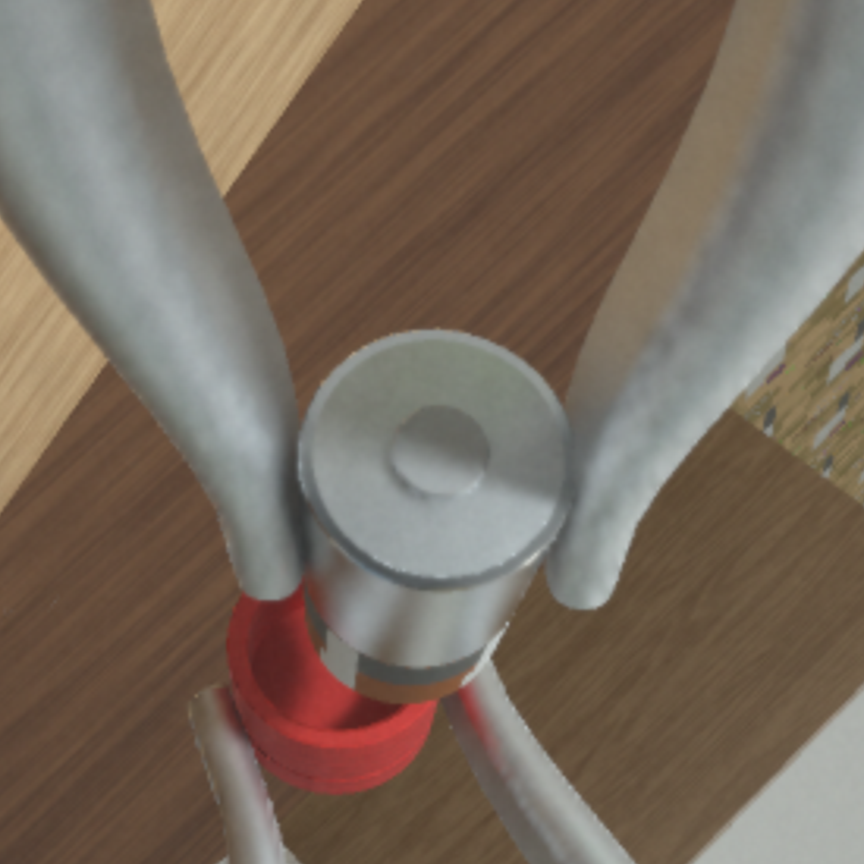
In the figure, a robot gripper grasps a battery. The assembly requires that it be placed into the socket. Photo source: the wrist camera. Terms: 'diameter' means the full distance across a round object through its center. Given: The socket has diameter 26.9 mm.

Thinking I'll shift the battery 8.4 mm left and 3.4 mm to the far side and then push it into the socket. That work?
No. Tilt the battery's rear end 9 degrees to the far side, pivoting on its tip. Then make that move, and guide it straight in.
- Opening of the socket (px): [338, 642]
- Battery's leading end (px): [403, 608]
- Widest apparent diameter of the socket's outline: 183 px
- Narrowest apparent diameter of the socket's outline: 166 px
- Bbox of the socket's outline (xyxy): [246, 561, 429, 728]
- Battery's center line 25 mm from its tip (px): [418, 545]
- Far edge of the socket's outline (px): [348, 562]
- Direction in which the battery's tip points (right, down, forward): [-0.08, 0.21, 0.97]
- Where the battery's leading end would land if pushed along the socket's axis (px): [393, 670]
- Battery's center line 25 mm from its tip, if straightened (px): [420, 511]
